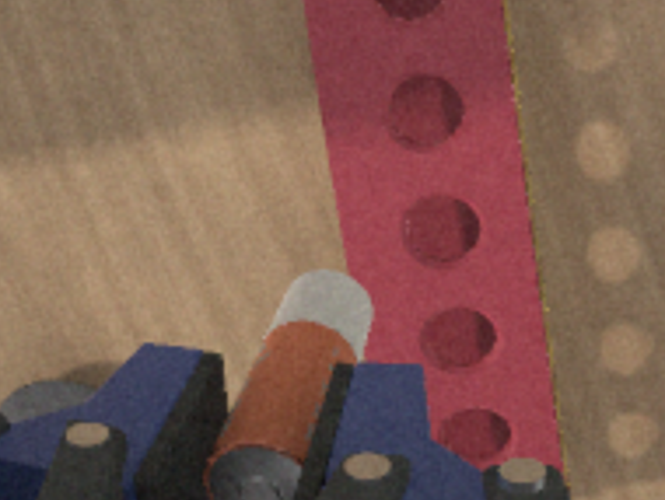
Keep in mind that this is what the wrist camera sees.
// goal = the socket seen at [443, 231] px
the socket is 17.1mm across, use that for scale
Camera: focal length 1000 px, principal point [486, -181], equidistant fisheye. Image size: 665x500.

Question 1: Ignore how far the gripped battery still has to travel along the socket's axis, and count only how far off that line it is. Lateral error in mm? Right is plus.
-18 mm
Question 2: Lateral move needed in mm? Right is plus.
18 mm
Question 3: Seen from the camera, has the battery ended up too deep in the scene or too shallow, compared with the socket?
Too shallow
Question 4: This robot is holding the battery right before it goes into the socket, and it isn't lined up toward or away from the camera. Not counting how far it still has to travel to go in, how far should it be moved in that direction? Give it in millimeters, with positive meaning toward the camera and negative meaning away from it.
-12 mm
